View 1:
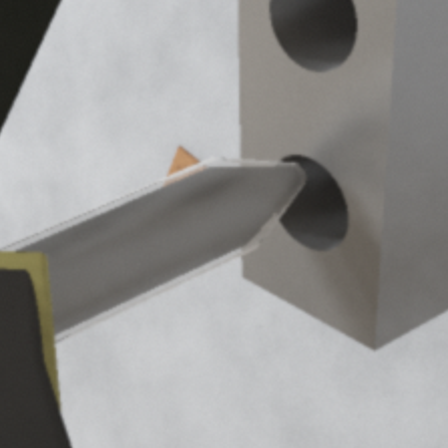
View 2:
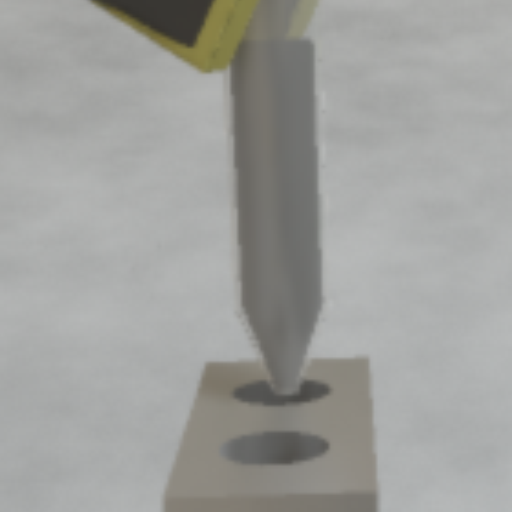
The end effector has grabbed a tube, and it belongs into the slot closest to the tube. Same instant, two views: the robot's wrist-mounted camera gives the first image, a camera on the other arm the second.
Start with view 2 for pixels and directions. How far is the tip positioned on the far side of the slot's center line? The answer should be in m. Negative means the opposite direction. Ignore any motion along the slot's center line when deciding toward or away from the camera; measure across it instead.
-0.005
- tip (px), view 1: (296,174)
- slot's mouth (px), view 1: (307,203)
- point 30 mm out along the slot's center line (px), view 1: (141,280)
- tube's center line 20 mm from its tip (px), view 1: (187,224)
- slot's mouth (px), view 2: (281,391)
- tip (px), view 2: (286,392)
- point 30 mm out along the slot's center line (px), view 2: (273,193)
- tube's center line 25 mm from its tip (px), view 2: (278,224)
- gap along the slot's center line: 0.001 m
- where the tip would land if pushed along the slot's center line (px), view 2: (286,400)
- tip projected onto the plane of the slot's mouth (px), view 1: (303,171)
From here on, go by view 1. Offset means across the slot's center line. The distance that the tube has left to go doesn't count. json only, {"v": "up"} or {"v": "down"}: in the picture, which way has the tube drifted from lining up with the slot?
{"v": "up"}
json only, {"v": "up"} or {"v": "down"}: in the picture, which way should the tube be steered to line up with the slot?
{"v": "down"}
